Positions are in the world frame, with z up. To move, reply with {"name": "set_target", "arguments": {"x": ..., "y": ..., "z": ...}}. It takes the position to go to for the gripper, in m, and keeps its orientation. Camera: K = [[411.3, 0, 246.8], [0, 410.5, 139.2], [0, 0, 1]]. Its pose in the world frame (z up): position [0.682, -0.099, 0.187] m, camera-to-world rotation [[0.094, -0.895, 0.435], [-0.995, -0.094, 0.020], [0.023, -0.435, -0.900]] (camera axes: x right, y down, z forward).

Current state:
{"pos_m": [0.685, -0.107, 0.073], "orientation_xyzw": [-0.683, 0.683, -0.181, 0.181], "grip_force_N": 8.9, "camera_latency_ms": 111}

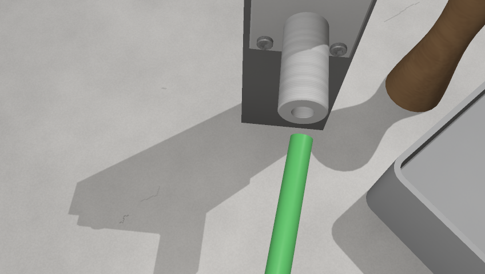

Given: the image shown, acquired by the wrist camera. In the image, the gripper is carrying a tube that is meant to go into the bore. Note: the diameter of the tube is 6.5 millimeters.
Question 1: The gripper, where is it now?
[0.685, -0.107, 0.073]
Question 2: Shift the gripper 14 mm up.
{"name": "set_target", "arguments": {"x": 0.685, "y": -0.107, "z": 0.087}}
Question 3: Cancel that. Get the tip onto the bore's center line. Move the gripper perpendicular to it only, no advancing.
{"name": "set_target", "arguments": {"x": 0.685, "y": -0.107, "z": 0.073}}
